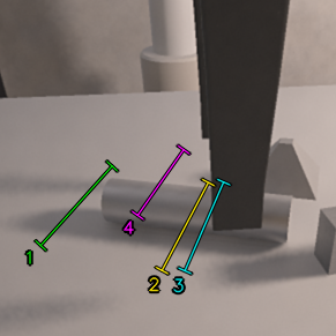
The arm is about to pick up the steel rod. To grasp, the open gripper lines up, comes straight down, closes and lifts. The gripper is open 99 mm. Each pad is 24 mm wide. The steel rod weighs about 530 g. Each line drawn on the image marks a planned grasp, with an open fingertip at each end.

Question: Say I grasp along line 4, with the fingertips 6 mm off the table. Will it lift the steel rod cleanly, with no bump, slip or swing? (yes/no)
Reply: no
